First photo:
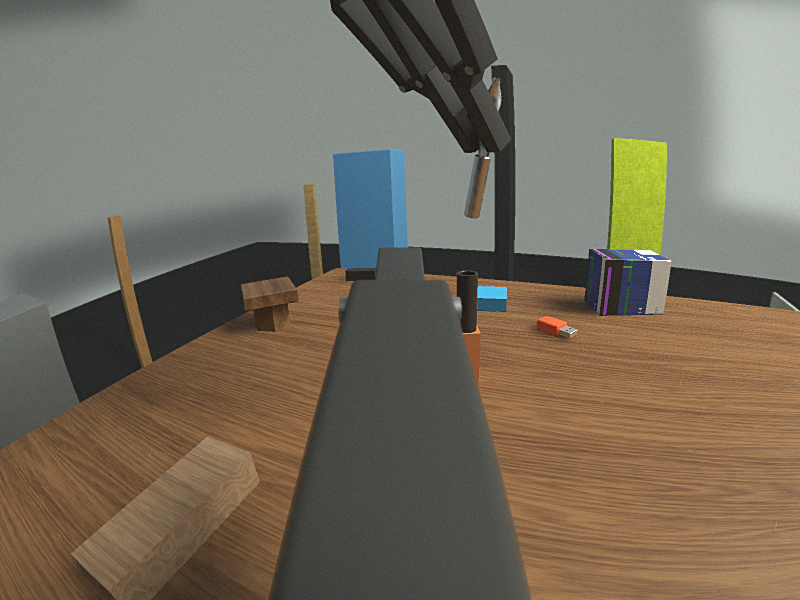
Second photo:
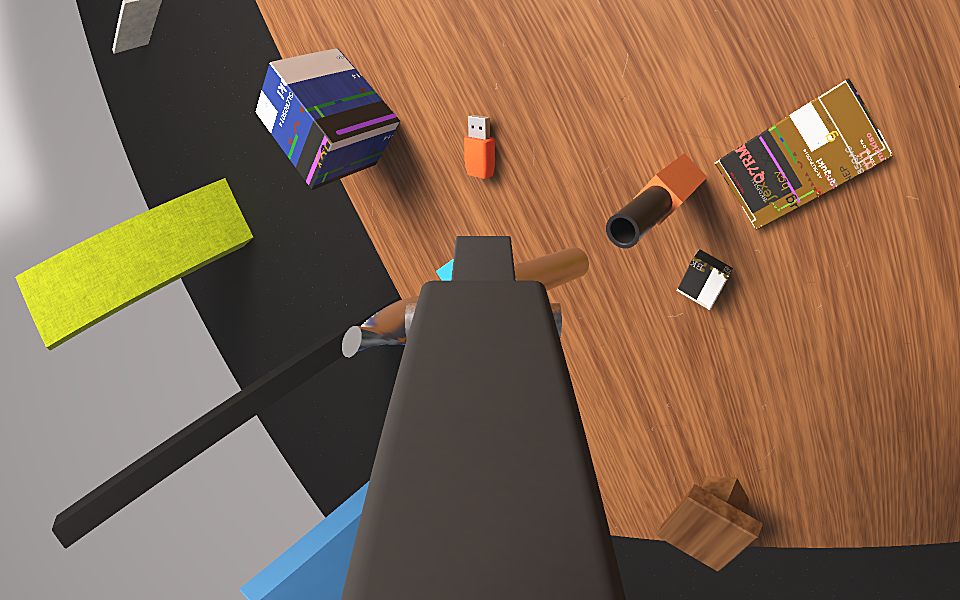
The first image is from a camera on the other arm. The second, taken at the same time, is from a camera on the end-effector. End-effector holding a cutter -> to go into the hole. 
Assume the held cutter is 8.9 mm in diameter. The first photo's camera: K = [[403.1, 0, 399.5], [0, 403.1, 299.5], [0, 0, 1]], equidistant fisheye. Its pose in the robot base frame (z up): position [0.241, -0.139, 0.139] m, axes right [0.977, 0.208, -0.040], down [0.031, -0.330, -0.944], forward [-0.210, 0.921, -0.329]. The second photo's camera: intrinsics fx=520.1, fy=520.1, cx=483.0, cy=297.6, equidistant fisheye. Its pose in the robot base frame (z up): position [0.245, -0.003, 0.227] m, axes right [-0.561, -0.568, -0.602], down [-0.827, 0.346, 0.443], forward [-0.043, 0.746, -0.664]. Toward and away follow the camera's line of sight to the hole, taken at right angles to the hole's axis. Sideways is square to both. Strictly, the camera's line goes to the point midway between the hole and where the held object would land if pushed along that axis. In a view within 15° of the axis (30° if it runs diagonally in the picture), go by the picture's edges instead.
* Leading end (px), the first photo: (471, 216)
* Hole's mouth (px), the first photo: (467, 273)
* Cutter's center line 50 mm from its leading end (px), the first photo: (487, 129)
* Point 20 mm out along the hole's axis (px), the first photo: (467, 239)
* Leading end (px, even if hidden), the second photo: (576, 261)
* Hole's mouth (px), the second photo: (622, 231)
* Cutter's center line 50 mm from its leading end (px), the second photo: (458, 303)
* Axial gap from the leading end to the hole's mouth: 33.6 mm
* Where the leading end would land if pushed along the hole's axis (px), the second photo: (623, 223)
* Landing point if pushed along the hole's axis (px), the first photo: (471, 274)

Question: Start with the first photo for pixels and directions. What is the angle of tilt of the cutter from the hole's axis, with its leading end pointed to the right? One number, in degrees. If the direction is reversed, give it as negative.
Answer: -11.2

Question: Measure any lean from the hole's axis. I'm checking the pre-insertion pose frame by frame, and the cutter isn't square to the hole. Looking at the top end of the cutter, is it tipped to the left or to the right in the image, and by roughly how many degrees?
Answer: To the right, about 11.2°

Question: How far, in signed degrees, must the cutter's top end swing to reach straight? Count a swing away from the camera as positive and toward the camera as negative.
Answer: +6.5°

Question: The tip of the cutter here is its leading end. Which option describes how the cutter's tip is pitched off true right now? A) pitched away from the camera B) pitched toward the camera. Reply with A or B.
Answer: A

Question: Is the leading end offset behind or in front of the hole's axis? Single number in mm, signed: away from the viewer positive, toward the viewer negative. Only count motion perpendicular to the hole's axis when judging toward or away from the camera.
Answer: -2.1

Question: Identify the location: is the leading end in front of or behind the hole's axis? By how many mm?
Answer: In front, 2.1 mm
